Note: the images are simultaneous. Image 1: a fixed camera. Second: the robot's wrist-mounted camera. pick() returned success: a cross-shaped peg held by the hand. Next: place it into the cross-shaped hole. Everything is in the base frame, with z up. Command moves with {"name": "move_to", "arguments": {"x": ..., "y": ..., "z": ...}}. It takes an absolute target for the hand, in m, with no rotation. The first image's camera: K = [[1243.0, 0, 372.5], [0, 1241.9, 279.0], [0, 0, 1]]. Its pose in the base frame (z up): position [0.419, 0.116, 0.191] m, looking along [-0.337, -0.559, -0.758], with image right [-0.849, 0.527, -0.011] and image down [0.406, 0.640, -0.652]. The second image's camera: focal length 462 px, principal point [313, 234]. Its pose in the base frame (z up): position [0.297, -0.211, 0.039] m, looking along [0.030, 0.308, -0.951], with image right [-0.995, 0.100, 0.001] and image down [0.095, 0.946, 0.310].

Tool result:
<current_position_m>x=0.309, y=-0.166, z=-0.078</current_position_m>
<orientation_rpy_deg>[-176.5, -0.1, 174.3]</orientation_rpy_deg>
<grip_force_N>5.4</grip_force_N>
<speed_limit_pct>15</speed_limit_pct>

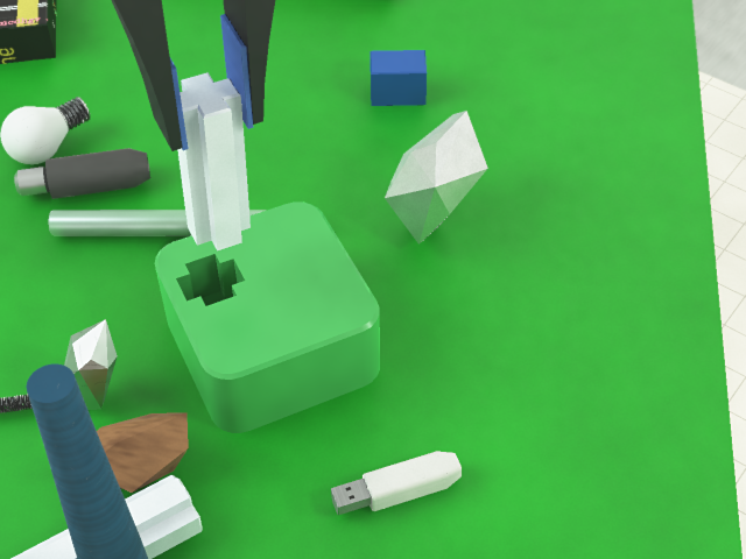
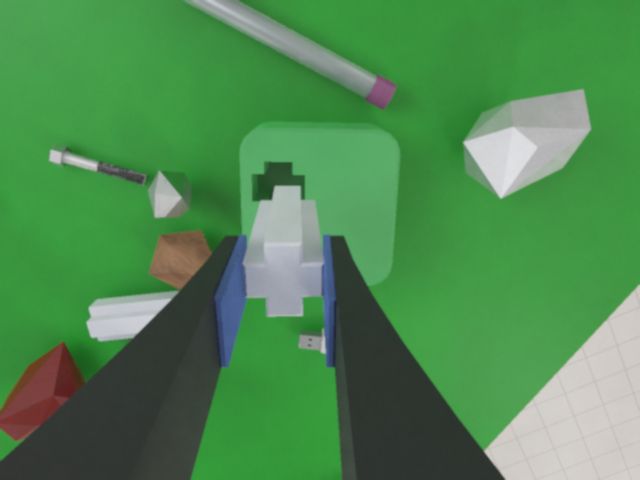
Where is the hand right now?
x=0.309, y=-0.166, z=-0.078

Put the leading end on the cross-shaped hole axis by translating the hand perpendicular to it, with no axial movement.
{"name": "move_to", "arguments": {"x": 0.314, "y": -0.169, "z": -0.078}}
